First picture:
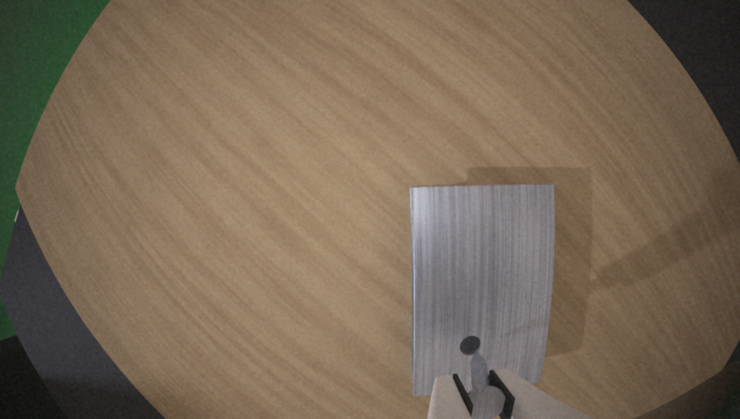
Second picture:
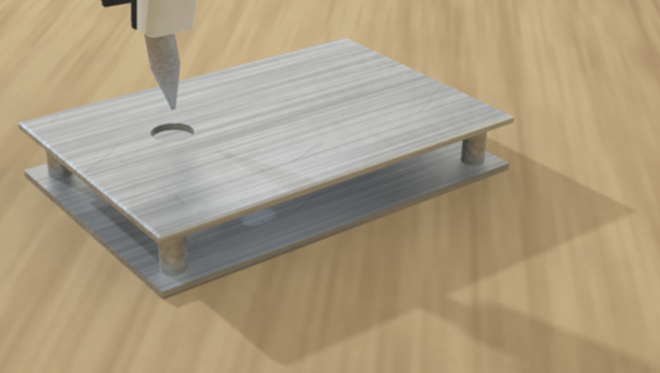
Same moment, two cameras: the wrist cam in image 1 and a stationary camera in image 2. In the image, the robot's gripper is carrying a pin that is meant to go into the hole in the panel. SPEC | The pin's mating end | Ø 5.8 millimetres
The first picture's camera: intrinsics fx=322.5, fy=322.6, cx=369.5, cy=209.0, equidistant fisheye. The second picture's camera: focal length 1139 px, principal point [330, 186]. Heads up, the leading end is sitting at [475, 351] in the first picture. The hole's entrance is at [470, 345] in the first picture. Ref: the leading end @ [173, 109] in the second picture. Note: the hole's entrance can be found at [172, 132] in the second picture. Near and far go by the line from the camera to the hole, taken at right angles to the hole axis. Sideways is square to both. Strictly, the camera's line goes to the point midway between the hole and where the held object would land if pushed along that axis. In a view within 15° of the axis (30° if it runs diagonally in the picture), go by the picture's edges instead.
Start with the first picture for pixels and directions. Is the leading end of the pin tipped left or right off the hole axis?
Right
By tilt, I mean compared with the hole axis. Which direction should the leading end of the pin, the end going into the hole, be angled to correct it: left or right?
left
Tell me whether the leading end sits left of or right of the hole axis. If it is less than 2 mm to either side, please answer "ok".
ok
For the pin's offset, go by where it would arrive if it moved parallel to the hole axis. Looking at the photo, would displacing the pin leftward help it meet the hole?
Yes
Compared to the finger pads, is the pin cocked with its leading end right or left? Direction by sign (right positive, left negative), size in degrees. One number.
+12.5
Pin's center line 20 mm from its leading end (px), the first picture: [480, 381]
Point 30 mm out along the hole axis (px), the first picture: [492, 385]
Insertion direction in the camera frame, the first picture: [0.06, -0.02, 1.00]
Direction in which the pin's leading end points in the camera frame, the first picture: [0.22, -0.08, 0.97]
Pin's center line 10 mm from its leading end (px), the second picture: [164, 60]
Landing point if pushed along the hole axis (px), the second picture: [174, 133]
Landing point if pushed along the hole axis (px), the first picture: [472, 345]
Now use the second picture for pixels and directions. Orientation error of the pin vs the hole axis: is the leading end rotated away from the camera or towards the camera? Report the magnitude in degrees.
6.5 deg towards
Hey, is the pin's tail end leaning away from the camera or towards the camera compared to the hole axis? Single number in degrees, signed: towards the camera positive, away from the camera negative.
-6.5
